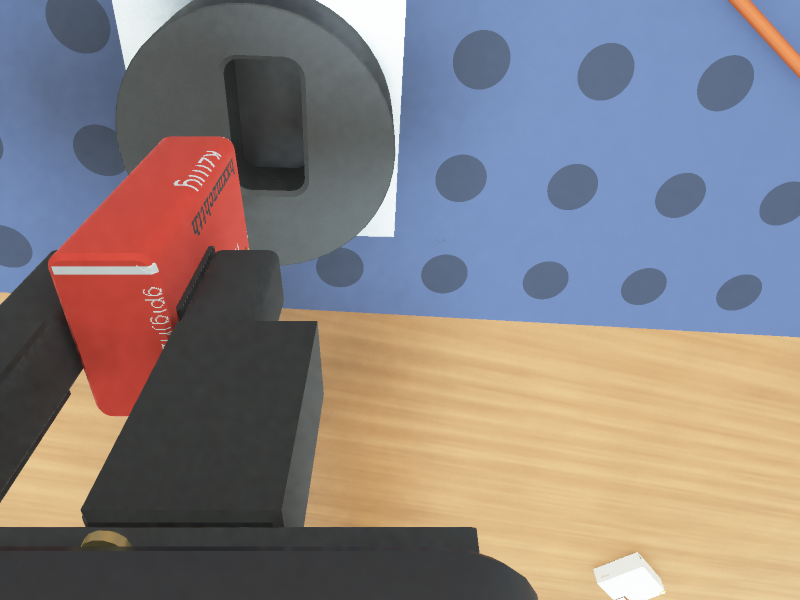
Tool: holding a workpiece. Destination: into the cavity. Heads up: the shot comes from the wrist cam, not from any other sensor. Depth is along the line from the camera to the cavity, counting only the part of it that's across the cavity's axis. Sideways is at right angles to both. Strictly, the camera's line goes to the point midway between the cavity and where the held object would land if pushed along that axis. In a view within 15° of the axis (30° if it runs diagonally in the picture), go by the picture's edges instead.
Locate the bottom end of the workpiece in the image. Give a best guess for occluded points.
[208, 204]
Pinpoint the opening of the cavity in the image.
[265, 131]
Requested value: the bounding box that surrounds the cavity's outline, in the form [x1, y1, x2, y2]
[220, 59, 305, 193]
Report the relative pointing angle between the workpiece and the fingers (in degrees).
0
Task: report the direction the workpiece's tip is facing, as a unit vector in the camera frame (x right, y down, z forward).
[0.00, -0.55, 0.84]
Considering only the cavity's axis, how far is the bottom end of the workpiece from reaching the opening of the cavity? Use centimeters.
2.91 cm
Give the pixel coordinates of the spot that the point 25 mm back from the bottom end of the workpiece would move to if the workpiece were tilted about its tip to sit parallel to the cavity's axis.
[185, 257]
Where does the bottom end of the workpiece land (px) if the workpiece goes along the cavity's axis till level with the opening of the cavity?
[228, 157]
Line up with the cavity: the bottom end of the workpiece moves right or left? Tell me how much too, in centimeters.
0.68 cm right
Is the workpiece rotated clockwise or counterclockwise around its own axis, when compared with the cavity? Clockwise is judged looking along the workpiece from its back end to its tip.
Counterclockwise
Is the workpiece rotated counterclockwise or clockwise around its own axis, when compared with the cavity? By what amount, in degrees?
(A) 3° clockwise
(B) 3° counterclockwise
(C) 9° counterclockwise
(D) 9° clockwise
B
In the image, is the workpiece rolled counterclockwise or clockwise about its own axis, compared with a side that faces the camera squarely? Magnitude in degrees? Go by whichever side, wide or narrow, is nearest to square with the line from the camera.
36° counterclockwise
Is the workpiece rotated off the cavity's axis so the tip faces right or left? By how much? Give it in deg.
4° right
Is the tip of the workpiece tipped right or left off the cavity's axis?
Right
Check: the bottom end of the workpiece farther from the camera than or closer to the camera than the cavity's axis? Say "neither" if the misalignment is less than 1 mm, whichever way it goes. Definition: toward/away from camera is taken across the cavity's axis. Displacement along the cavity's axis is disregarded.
Farther
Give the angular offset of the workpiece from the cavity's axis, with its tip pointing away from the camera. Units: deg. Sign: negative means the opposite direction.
2
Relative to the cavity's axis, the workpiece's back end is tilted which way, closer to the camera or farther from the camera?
Closer
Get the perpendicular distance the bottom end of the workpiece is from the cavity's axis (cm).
1.39
